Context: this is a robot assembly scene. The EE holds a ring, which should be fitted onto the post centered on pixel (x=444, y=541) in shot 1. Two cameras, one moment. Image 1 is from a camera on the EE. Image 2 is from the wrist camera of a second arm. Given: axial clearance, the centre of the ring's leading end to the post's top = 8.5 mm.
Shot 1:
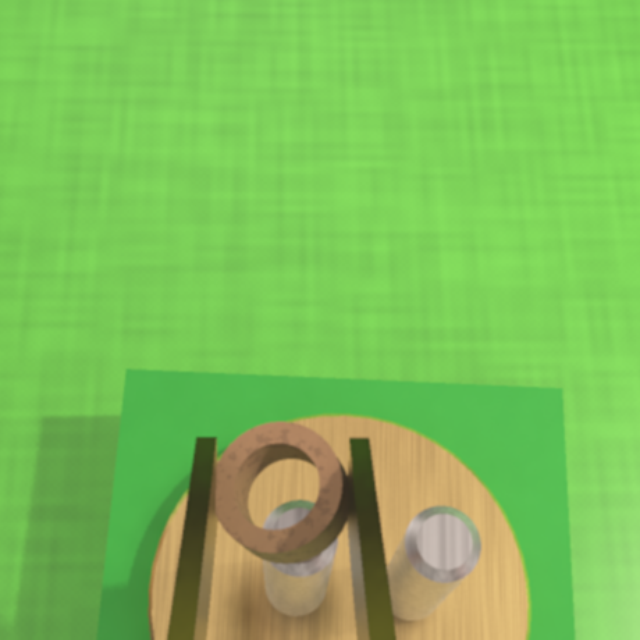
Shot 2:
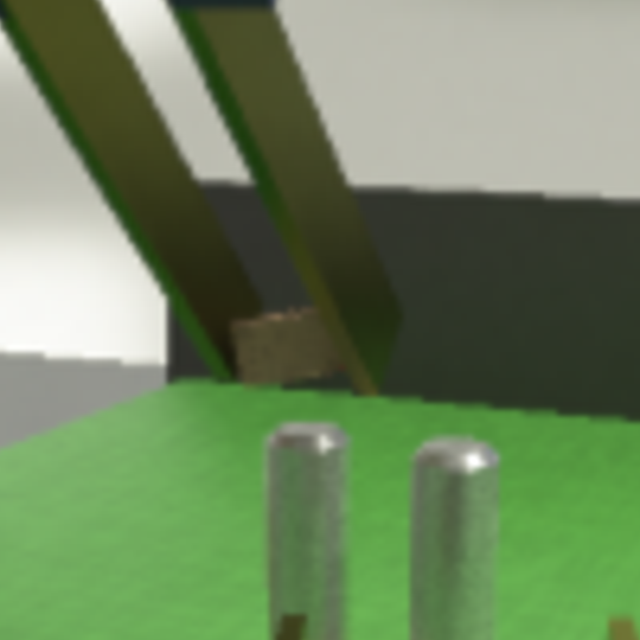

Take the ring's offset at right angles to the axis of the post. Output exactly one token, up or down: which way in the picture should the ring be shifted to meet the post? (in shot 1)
down
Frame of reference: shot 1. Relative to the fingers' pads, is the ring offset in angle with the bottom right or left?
Right
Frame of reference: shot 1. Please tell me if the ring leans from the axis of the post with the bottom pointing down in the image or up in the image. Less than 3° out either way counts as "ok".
ok
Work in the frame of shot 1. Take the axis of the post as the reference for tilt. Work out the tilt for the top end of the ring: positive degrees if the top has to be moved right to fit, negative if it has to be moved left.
+13°
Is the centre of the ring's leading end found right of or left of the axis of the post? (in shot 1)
Left
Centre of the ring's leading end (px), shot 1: [289, 499]
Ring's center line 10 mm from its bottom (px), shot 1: [276, 486]
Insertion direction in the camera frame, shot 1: [-0.04, 0.39, 0.92]
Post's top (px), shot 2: [456, 445]
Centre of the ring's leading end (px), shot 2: [308, 372]
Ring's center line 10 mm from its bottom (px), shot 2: [296, 314]
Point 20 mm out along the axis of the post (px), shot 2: [459, 321]
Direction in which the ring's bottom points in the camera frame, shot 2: [0.17, 0.97, 0.16]
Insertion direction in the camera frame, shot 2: [-0.03, 0.97, 0.24]
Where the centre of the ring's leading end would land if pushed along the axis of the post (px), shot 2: [308, 421]
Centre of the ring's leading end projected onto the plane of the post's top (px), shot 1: [288, 510]
